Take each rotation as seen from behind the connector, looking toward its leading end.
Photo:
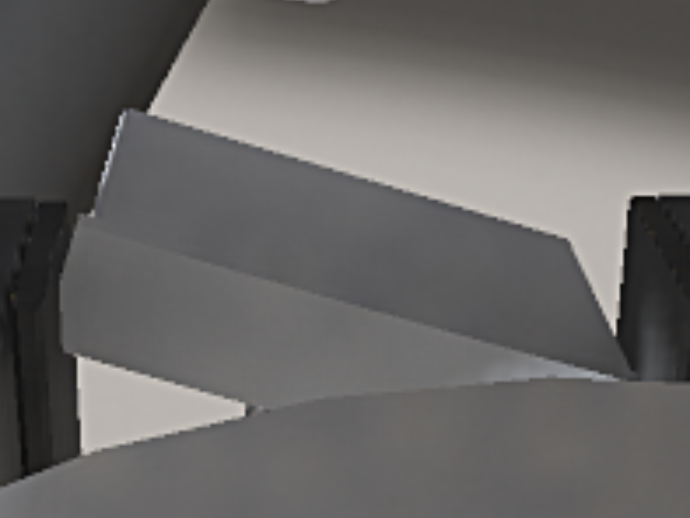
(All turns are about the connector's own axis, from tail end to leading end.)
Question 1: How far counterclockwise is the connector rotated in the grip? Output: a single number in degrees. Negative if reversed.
-17

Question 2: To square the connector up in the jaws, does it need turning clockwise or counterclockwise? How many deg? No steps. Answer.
Counterclockwise, 17 degrees
